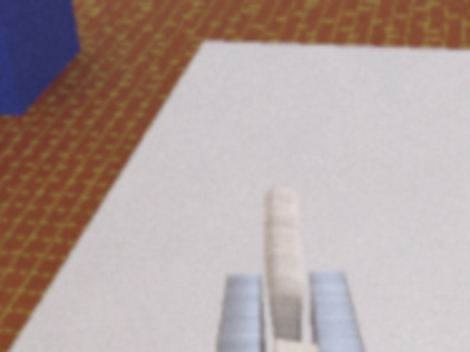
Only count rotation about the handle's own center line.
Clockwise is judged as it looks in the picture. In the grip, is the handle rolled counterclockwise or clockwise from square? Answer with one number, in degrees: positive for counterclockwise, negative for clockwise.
-12
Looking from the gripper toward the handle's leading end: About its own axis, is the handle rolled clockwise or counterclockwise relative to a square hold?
clockwise
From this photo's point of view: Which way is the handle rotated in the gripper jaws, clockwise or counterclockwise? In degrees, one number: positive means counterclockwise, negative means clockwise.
-12
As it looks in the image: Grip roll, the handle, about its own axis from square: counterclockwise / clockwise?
clockwise
